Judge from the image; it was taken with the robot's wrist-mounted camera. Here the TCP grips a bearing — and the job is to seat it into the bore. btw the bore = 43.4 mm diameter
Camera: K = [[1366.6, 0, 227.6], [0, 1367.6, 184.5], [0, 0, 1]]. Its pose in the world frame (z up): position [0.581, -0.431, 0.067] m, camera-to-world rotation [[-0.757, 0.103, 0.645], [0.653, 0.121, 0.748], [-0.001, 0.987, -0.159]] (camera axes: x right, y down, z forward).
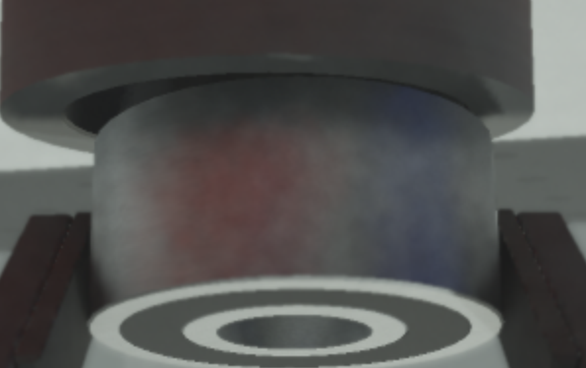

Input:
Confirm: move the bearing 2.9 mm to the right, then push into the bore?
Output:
Not yet. That move goes the wrong way. Swing the bearing's rear end 10° further from the camera, pivoting on its leading end. Shift the bearing 2.9 mm to the left. Then push it straight in.
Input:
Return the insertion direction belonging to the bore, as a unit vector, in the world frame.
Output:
[0.00, 0.00, -1.00]
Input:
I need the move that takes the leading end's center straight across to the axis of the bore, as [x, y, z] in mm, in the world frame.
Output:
[2.3, -1.7, 0.0]
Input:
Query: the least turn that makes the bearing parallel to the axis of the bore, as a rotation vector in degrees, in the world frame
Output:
[-8, 6, 0]
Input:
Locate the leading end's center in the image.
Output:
(291, 155)
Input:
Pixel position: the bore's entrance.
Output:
(265, 121)
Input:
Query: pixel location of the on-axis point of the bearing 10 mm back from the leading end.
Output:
(293, 244)
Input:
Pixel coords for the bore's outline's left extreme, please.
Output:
(67, 122)
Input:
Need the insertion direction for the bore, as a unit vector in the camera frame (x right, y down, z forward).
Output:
[0.00, -0.99, 0.16]
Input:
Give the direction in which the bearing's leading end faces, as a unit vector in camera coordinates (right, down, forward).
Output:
[0.00, -0.95, 0.33]
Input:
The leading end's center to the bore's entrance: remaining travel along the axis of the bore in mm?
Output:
3.8 mm
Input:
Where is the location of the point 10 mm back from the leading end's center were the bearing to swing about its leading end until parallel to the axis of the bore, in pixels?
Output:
(292, 247)
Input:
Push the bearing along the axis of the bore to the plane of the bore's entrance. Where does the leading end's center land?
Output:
(291, 120)
